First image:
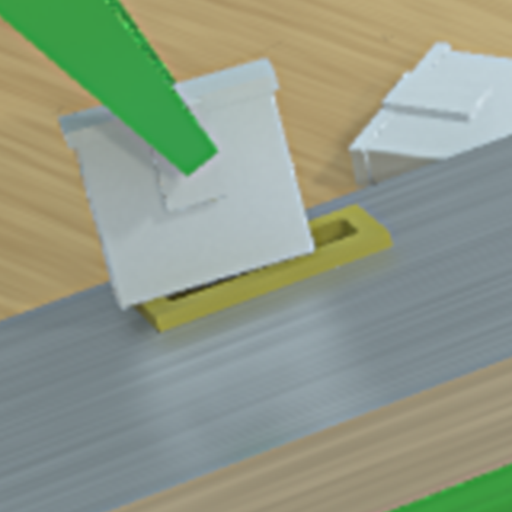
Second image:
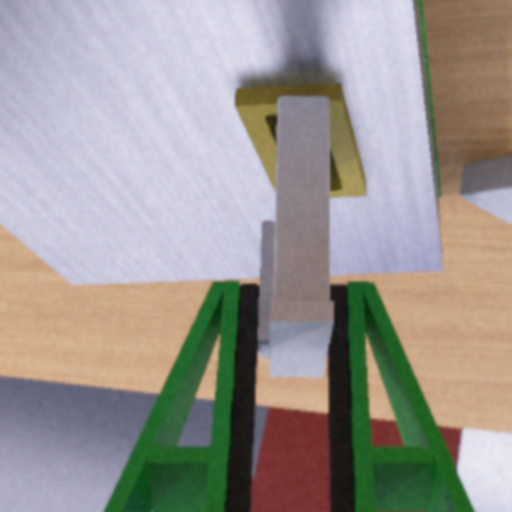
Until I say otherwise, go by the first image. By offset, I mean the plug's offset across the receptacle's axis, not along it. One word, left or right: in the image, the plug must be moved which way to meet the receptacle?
right

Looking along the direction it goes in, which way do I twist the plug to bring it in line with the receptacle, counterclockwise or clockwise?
Twist it 9.6° counterclockwise.

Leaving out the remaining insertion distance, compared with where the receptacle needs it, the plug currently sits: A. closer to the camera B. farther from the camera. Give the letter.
A

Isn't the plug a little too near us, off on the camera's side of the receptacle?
Yes
